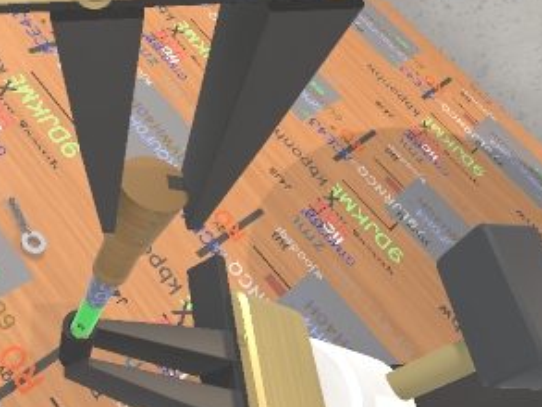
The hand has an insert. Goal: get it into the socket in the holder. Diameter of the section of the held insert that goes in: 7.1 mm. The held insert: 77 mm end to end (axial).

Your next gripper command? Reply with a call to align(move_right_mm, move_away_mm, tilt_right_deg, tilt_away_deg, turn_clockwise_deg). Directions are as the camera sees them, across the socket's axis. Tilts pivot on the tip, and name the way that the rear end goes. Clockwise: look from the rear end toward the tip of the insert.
align(-0.4, 2.0, -8, -9, 0)
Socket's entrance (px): (80, 325)
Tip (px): (80, 329)
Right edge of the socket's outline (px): (91, 328)
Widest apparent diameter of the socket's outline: 23 px
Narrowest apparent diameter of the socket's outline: 21 px
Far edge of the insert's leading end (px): (81, 321)
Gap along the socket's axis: 1.3 mm
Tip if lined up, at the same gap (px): (80, 324)
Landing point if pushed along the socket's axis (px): (80, 331)
